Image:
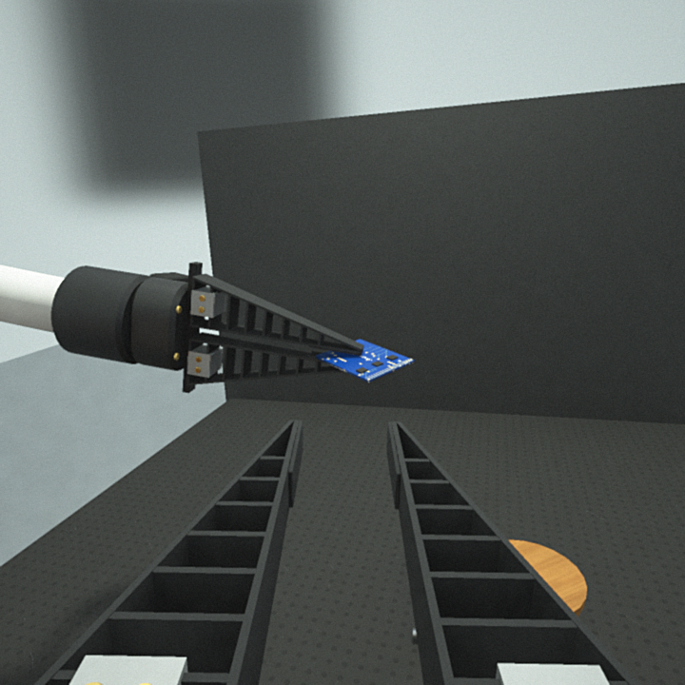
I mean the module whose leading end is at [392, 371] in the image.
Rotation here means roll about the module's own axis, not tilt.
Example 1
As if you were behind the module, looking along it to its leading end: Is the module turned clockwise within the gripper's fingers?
Yes
